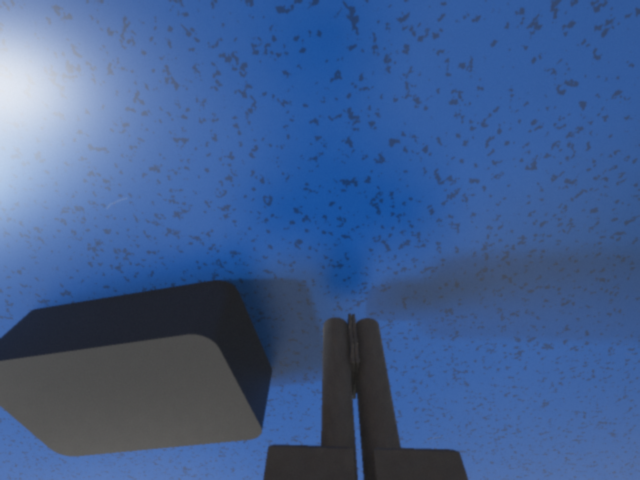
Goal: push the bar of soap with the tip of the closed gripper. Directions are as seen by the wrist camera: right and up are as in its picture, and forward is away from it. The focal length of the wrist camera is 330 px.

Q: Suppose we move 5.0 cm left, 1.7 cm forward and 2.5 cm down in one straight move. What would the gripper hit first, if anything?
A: The bar of soap
